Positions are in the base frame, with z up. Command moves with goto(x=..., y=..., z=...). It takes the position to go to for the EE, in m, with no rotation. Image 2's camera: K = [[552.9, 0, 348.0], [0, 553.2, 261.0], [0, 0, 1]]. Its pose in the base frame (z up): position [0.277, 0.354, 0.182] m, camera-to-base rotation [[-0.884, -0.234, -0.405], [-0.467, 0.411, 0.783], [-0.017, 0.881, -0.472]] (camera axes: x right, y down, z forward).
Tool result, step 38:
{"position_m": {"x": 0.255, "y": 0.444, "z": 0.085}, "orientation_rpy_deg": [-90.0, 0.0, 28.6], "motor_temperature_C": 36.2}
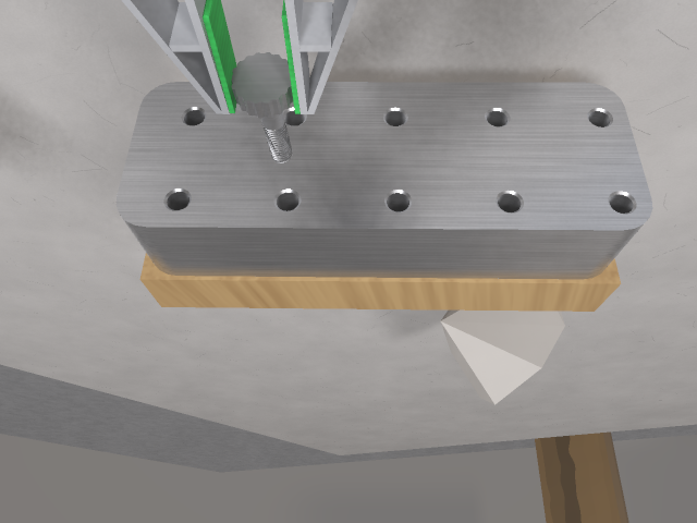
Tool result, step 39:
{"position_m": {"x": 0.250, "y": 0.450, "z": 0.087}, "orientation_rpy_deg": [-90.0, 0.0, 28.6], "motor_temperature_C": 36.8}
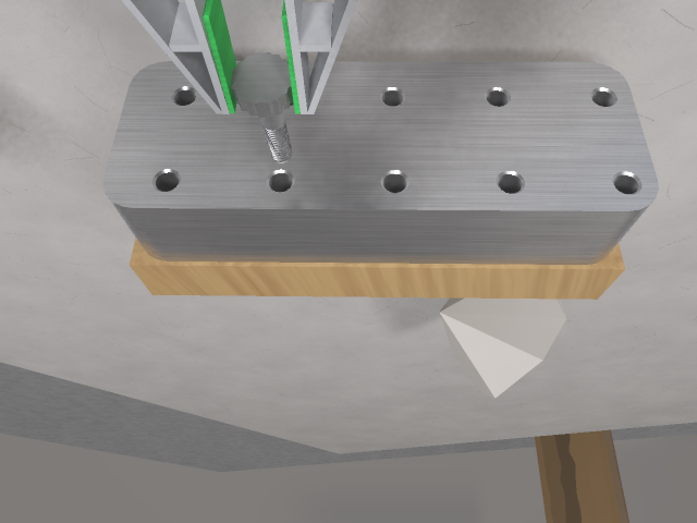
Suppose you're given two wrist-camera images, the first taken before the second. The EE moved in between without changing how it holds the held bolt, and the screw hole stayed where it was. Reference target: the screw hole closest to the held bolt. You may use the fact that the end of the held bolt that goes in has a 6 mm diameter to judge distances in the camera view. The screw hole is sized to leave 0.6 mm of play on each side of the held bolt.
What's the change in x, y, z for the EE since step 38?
{"x": -0.005, "y": 0.006, "z": 0.002}

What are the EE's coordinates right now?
{"x": 0.250, "y": 0.450, "z": 0.087}
